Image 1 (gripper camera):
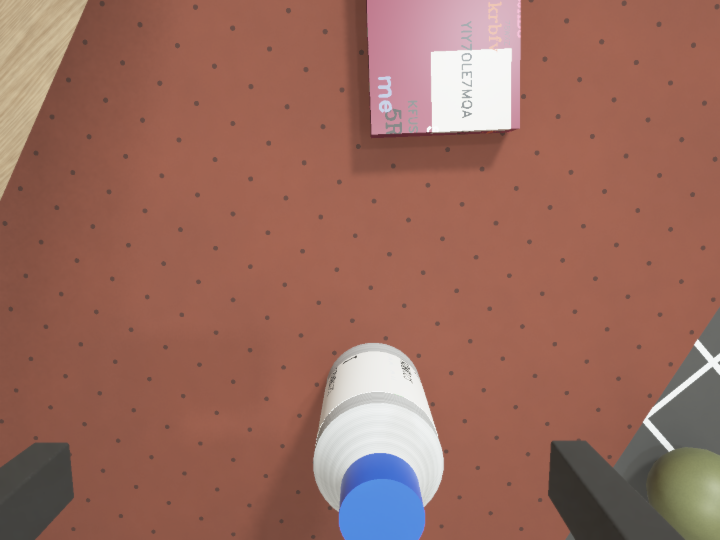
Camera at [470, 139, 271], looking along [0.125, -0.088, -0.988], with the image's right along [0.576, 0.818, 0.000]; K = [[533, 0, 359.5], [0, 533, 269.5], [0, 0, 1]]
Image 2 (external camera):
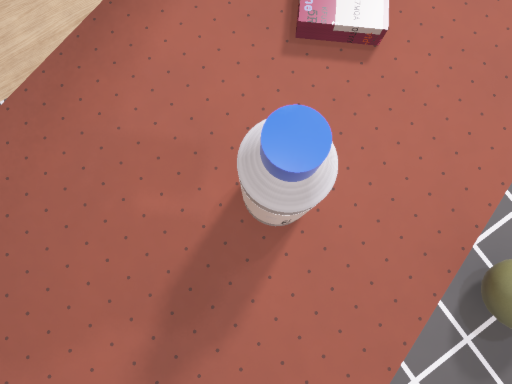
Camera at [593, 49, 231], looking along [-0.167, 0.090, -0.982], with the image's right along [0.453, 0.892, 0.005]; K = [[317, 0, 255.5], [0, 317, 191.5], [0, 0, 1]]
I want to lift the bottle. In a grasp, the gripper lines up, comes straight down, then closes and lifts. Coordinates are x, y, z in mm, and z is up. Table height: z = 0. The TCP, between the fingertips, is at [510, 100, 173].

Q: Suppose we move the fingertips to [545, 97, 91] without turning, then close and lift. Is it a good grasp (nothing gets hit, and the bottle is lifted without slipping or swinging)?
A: No.

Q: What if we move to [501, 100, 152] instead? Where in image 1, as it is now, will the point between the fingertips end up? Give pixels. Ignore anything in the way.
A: [297, 394]

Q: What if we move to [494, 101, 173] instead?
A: [270, 405]

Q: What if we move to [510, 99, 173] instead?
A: [305, 473]

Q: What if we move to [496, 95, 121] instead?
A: [285, 348]

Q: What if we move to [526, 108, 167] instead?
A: [390, 495]

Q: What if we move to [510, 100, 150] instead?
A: [319, 419]

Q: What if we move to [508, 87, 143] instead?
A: [277, 429]
